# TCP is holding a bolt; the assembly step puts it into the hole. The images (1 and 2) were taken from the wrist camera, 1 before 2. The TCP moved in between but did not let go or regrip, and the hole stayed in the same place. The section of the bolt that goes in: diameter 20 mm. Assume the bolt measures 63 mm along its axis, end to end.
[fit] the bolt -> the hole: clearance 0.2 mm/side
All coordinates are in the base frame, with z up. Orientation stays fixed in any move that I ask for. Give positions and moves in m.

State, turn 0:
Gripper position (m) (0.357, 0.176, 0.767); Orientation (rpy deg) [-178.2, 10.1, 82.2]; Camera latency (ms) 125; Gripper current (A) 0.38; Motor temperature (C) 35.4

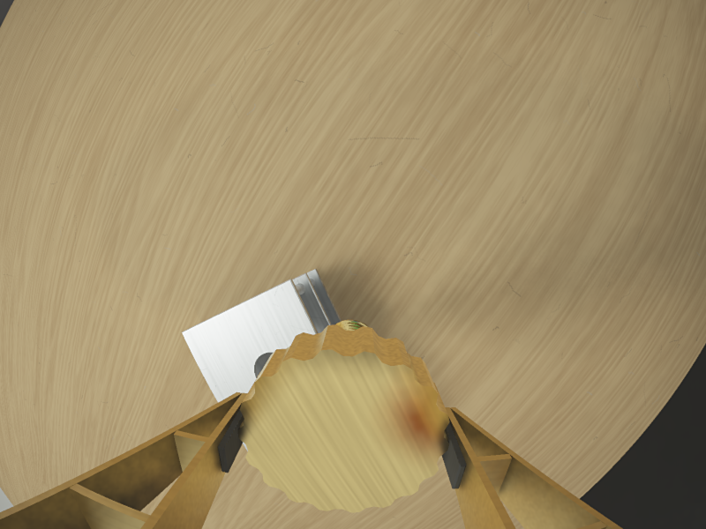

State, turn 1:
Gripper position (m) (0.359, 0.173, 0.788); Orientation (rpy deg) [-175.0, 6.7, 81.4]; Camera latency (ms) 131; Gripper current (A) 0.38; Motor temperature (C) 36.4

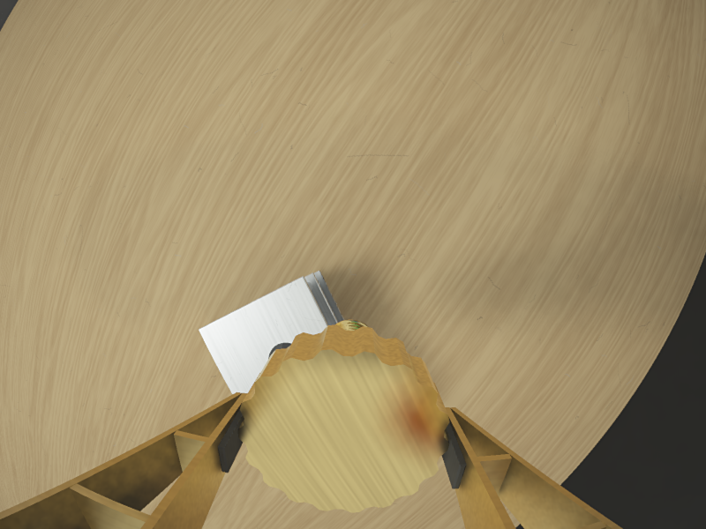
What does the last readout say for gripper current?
0.38 A
